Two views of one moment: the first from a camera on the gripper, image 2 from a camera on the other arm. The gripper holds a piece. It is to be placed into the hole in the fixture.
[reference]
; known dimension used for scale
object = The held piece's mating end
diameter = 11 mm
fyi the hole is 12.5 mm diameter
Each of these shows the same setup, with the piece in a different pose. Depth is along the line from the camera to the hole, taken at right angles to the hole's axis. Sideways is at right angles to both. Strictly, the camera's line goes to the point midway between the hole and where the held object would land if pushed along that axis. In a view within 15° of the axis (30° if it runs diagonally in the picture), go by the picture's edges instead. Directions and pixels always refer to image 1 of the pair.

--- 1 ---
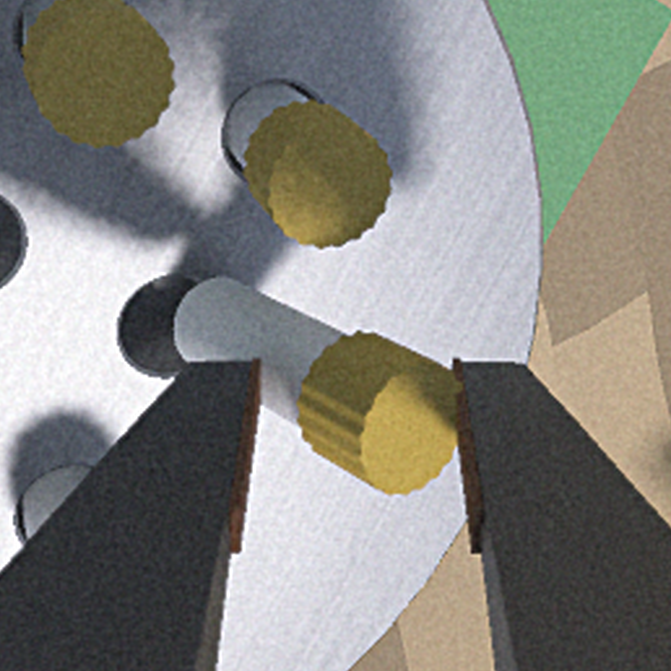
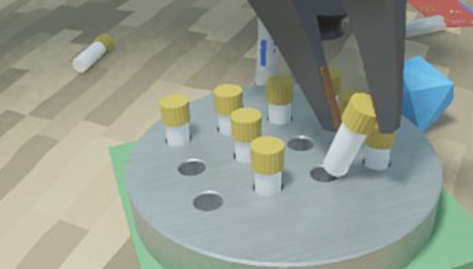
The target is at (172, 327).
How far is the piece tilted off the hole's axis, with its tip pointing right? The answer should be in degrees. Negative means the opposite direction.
-19

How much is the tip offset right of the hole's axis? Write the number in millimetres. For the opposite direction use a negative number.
4.3

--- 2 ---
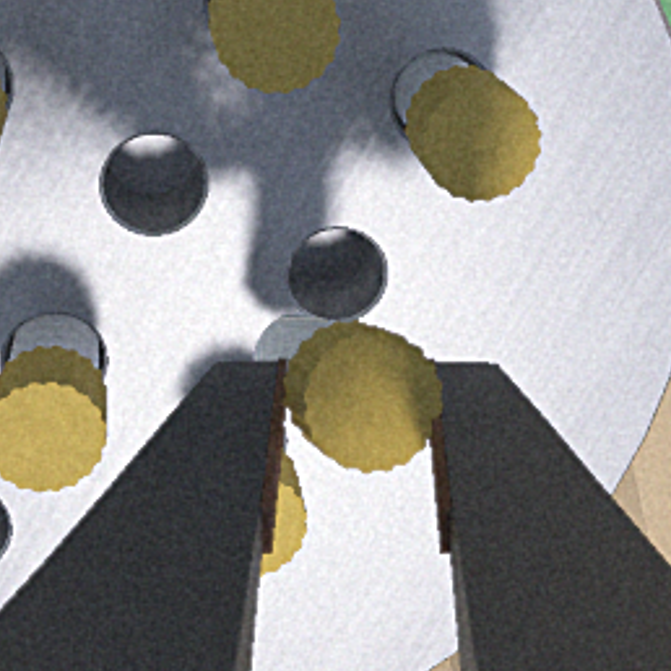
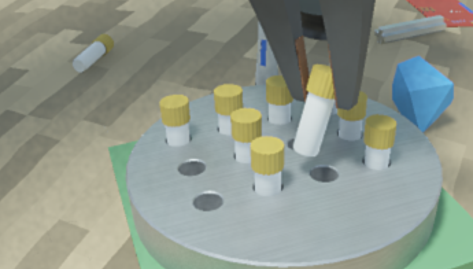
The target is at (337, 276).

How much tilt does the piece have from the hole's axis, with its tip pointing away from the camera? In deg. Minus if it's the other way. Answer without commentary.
15

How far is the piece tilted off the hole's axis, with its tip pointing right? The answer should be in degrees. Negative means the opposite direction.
-10

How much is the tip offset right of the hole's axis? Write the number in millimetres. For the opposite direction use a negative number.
-8.0

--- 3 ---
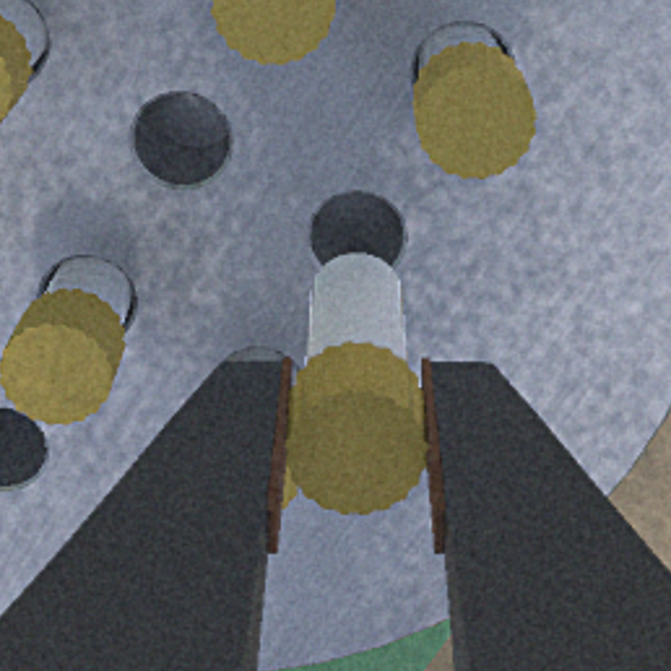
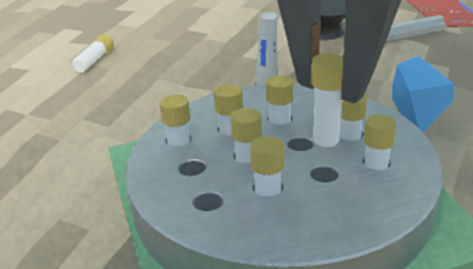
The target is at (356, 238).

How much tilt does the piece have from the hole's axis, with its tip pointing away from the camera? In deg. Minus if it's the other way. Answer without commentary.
0

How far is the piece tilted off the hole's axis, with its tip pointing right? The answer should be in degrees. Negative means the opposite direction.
0

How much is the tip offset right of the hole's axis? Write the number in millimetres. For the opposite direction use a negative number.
0.0

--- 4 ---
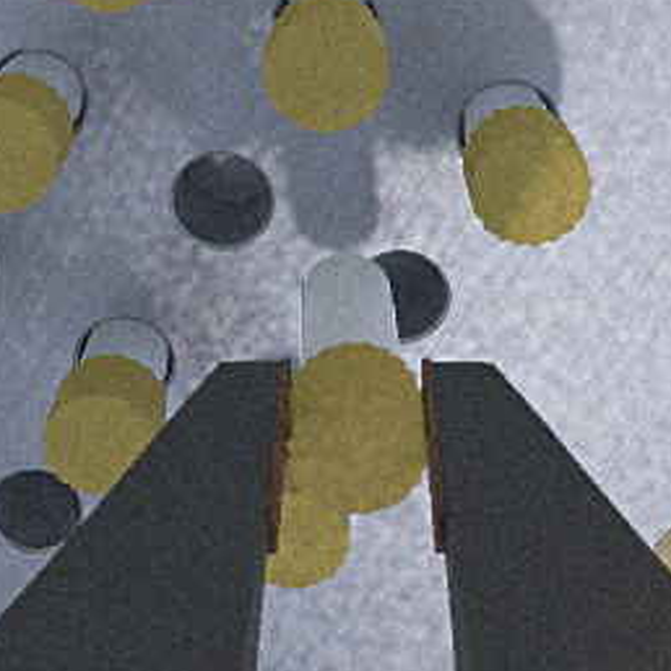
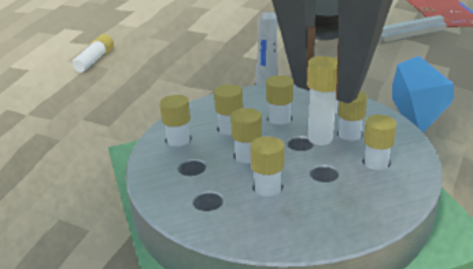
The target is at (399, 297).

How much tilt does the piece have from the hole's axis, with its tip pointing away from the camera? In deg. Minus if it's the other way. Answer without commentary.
0

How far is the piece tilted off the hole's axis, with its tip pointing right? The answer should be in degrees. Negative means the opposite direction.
-1

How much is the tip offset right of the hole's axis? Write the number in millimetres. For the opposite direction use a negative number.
-6.7

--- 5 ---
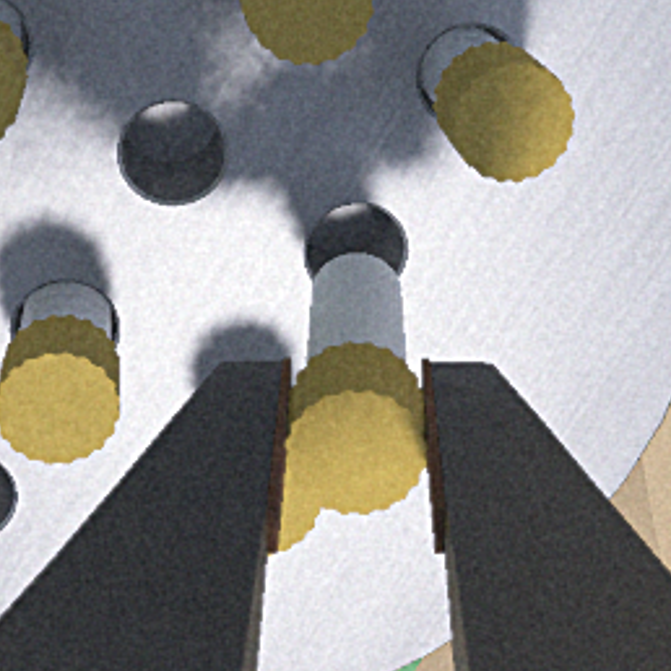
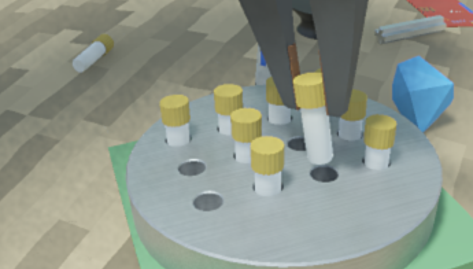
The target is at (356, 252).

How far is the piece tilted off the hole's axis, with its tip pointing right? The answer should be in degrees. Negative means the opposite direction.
9

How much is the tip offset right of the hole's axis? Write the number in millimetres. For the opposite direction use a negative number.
-1.8

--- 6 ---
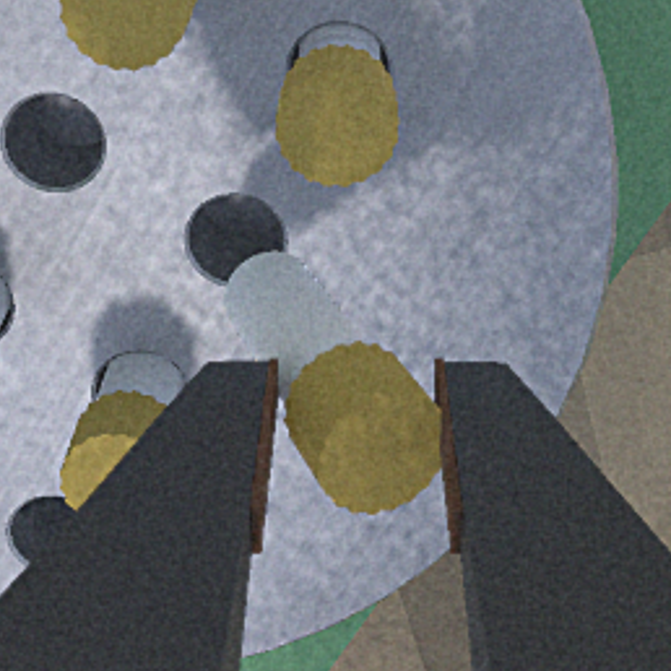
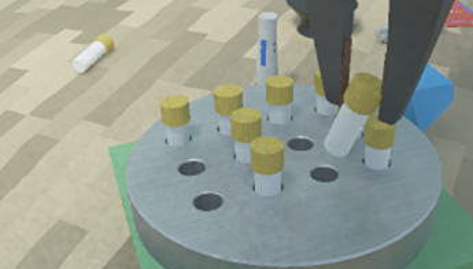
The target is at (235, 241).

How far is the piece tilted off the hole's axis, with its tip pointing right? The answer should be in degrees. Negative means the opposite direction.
-21

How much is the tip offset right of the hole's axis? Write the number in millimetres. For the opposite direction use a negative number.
4.7
